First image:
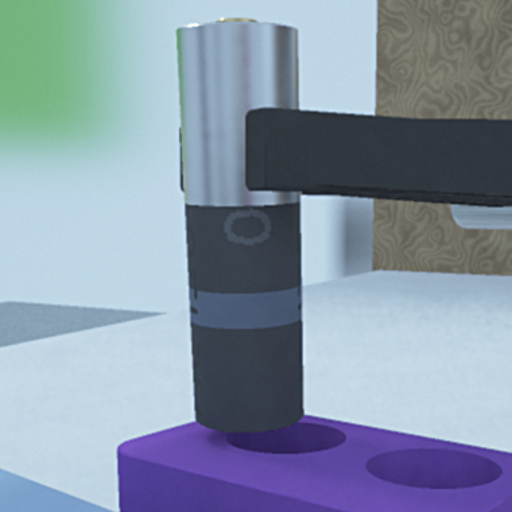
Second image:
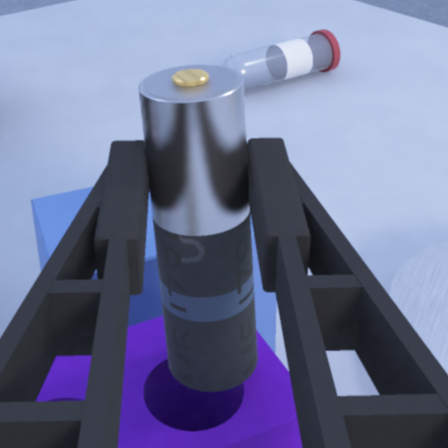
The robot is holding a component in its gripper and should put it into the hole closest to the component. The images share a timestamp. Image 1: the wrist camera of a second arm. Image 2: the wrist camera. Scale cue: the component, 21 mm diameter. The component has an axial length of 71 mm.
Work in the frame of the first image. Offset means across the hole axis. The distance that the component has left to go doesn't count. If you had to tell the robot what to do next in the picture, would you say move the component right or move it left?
I'd say move it right.
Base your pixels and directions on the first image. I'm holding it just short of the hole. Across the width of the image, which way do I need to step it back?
To the right.
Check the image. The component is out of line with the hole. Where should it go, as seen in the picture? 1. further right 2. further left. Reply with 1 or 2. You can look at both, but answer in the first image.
1
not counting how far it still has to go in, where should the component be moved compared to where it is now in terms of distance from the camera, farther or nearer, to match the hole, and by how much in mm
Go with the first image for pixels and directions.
nearer, 1.8 mm
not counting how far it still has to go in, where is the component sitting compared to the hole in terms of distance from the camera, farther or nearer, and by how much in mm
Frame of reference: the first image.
farther, 1.8 mm
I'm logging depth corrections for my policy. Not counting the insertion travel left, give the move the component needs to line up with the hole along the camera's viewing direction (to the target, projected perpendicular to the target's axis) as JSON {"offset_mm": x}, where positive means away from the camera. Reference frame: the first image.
{"offset_mm": -1.8}
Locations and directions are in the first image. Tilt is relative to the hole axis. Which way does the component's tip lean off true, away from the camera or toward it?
Away
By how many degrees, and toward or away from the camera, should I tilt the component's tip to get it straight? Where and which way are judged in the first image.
3.4 degrees, toward the camera.
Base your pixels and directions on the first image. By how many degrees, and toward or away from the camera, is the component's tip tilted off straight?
3.4 degrees, away from the camera.
